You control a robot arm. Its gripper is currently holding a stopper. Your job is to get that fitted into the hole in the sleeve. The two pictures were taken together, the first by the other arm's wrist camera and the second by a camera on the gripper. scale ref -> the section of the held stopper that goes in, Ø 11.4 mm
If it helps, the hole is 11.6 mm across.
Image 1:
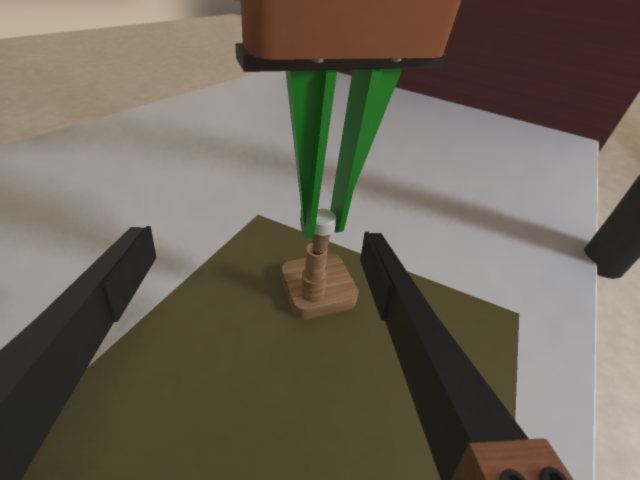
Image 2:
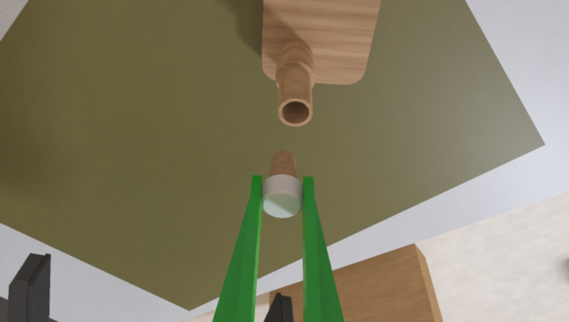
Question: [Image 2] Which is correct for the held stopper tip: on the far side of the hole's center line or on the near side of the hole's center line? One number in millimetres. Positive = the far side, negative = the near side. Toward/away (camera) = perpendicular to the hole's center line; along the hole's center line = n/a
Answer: 13.2
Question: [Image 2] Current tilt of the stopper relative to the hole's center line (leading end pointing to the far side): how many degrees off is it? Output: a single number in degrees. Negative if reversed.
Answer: 0
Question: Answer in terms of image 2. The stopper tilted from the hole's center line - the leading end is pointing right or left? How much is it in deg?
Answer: 0 degrees
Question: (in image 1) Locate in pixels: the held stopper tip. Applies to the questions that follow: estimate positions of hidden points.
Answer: [319, 247]
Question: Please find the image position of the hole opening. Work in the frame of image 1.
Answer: [317, 249]
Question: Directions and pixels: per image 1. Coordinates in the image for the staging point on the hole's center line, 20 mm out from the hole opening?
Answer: [319, 226]
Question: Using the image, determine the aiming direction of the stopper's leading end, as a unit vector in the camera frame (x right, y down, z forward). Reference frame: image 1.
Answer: [-0.08, 0.75, 0.66]
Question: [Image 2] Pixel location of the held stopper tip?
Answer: [283, 158]
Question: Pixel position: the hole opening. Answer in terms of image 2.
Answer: [295, 112]
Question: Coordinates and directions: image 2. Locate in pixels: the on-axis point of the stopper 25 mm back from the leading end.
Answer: [282, 204]
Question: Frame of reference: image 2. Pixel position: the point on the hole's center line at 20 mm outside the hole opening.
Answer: [295, 143]
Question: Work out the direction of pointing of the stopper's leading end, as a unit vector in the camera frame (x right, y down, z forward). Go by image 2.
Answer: [0.02, -0.70, 0.72]
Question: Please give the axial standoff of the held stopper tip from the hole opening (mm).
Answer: 14.0 mm
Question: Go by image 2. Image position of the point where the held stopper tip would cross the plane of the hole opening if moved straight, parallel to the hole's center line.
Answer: [284, 137]
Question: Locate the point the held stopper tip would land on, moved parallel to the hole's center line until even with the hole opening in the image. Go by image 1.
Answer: [318, 263]
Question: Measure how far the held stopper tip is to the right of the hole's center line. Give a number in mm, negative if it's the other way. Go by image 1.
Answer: 1.7
